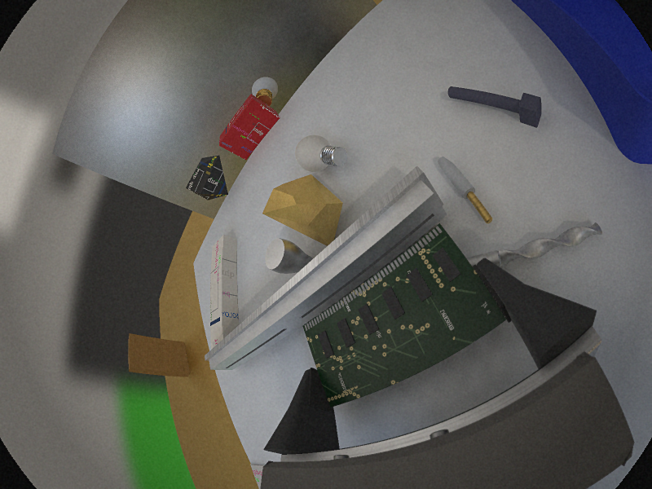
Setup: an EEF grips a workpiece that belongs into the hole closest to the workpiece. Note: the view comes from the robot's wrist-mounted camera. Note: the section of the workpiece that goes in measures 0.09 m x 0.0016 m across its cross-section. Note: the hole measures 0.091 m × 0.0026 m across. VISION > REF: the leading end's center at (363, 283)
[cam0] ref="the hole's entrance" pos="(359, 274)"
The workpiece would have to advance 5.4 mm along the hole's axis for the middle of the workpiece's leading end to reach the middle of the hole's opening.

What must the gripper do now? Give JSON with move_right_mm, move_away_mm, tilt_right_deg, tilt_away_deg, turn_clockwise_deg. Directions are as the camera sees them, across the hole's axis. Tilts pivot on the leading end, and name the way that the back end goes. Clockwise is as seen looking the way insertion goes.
{"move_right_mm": -0.1, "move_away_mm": 0.1, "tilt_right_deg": 0, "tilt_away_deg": 0, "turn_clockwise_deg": 0}

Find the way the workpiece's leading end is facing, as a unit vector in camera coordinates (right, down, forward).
[-0.32, -0.74, 0.59]

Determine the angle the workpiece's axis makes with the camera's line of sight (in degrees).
66 degrees

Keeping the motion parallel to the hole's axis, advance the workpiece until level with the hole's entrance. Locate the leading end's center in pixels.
(359, 274)
